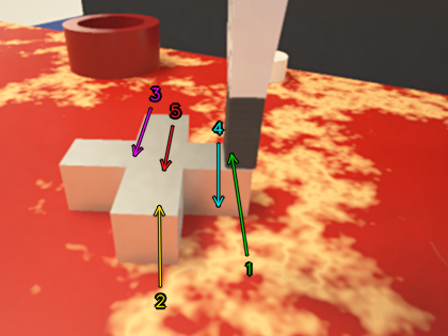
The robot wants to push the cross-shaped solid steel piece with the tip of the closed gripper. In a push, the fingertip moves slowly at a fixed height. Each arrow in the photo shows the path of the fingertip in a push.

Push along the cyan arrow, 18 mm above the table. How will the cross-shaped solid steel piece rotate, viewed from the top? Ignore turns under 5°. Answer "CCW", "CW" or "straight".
CW
